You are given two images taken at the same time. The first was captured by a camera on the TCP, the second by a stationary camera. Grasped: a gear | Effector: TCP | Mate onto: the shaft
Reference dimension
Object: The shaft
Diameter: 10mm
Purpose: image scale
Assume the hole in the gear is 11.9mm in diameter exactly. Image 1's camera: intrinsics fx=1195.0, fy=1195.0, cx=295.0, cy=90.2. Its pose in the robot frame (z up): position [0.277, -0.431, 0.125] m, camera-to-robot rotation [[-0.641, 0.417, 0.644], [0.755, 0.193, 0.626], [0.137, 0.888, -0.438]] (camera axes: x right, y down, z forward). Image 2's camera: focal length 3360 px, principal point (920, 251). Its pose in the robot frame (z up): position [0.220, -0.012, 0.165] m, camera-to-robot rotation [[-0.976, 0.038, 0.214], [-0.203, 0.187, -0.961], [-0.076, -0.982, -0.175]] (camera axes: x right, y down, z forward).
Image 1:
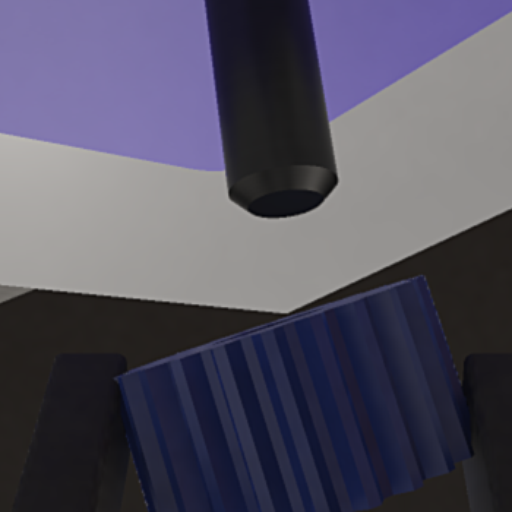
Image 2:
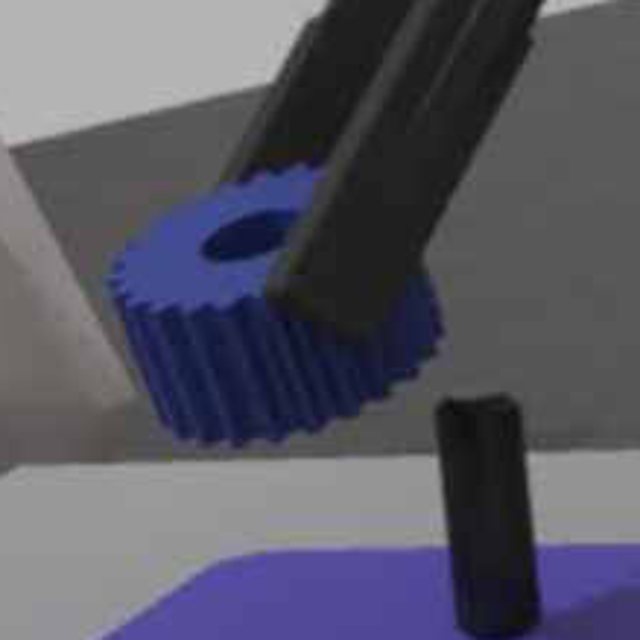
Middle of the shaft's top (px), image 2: (475, 391)
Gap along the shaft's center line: 5.5 mm
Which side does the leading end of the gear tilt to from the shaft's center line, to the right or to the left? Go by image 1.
Left
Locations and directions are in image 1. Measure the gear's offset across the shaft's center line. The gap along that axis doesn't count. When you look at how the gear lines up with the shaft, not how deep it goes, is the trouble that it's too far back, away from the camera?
Yes
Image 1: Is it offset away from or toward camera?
Away
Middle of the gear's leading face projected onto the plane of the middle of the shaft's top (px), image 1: (261, 273)
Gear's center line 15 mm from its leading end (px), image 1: (315, 473)
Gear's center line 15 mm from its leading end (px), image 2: (259, 251)
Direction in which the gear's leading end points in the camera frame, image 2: [0.23, 0.87, 0.45]
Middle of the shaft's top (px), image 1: (285, 204)
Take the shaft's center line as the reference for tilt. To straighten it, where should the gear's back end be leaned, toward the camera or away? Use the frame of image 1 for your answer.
It should be leaned toward the camera.
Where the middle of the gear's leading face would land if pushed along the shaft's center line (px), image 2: (307, 416)
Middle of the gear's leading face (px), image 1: (268, 325)
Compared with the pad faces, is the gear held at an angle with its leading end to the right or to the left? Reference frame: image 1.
Left
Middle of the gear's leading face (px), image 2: (302, 368)
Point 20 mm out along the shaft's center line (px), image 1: (318, 433)
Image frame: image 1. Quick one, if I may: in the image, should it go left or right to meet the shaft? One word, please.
right
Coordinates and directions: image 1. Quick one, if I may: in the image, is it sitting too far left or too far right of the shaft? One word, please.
left
